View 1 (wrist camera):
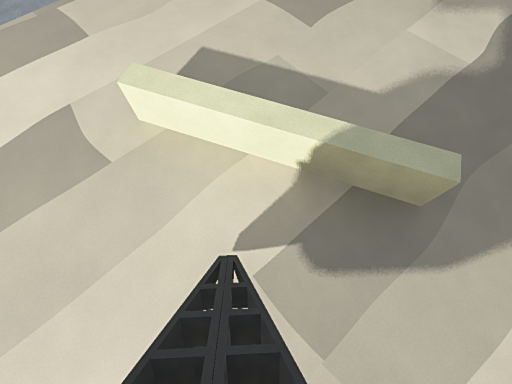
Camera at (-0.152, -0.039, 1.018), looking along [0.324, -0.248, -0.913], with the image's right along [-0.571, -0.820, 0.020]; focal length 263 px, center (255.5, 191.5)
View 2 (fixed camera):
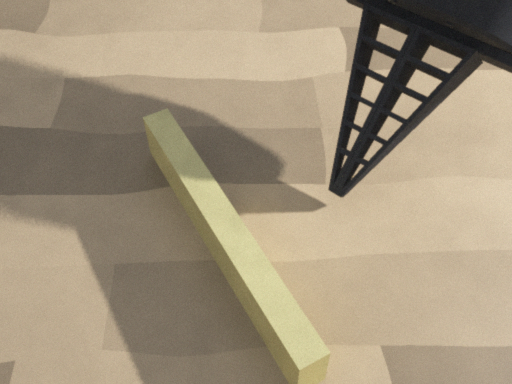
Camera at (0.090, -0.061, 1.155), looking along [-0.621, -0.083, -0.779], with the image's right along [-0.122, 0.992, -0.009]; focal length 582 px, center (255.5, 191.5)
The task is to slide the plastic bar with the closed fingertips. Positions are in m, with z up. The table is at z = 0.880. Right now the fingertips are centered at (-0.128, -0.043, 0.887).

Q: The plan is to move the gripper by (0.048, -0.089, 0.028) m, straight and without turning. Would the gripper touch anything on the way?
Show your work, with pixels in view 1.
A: Path of the gripper's tip: (228, 259) to (316, 77)
Height above the table: 0.007 m to 0.035 m
After 0.065 m, a finger hits the plastic bar at (293, 138).
Answer: Yes.

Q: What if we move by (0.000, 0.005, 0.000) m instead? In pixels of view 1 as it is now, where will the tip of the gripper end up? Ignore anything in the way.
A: (219, 265)

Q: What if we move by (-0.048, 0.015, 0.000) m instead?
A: (259, 379)

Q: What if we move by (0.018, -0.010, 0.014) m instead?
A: (222, 209)
